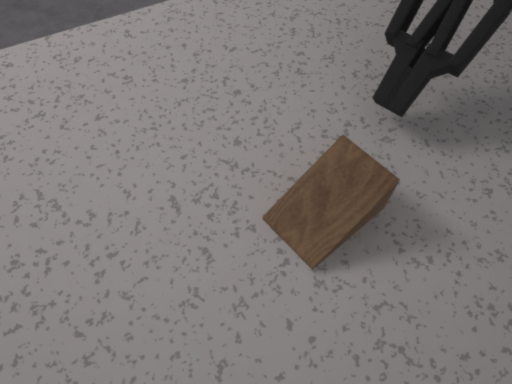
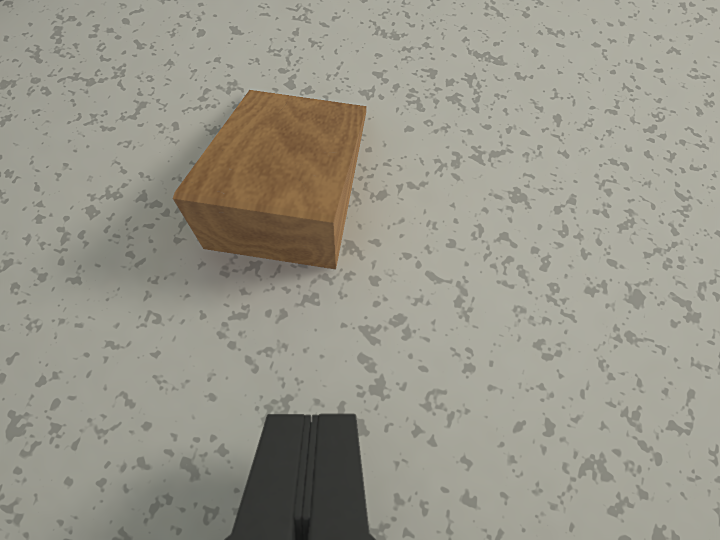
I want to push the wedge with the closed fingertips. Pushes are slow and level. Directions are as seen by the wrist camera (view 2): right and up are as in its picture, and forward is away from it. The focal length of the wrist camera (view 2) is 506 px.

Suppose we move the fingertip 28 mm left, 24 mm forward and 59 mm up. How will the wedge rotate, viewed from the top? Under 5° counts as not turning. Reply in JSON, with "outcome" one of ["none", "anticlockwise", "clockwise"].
{"outcome": "clockwise"}
